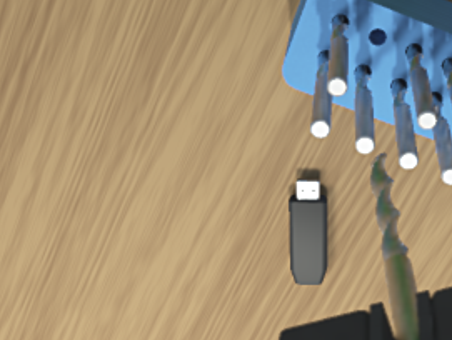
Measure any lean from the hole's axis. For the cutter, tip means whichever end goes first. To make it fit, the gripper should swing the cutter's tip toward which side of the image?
Right
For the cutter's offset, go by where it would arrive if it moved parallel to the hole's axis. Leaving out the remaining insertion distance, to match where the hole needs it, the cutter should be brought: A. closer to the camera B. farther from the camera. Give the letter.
A
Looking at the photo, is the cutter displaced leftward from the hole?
Yes
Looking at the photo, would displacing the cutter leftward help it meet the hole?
No
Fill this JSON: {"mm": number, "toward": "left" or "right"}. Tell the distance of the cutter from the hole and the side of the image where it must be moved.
{"mm": 1.8, "toward": "right"}
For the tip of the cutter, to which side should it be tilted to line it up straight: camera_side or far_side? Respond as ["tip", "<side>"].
["tip", "far_side"]
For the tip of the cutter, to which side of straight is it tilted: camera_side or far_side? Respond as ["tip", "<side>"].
["tip", "camera_side"]
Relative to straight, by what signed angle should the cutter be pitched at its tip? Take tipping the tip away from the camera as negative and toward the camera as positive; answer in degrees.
-3.5°
